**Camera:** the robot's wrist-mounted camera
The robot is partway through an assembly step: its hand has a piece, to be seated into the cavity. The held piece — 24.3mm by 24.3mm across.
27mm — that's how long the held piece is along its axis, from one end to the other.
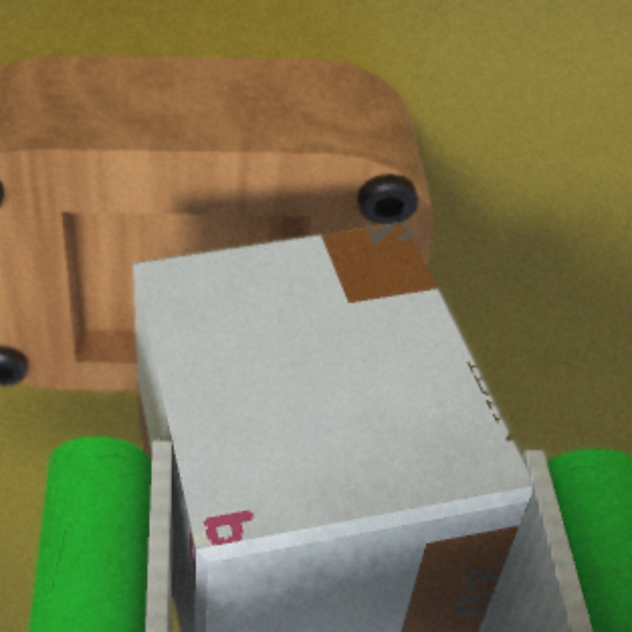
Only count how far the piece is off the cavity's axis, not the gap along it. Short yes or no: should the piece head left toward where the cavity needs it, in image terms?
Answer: Yes
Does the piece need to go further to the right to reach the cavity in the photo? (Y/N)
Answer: N
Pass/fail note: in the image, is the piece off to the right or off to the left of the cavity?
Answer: Off to the right
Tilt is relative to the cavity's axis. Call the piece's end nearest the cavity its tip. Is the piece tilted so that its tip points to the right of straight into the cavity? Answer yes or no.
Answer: no
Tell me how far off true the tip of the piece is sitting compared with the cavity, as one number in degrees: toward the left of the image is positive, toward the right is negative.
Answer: 12°
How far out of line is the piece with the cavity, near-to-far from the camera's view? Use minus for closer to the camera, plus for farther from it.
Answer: -10.5 mm
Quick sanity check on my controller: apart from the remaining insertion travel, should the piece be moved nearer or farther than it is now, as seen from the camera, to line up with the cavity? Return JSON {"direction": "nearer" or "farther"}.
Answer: {"direction": "farther"}
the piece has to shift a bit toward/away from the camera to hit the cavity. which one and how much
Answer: away, 10.5 mm
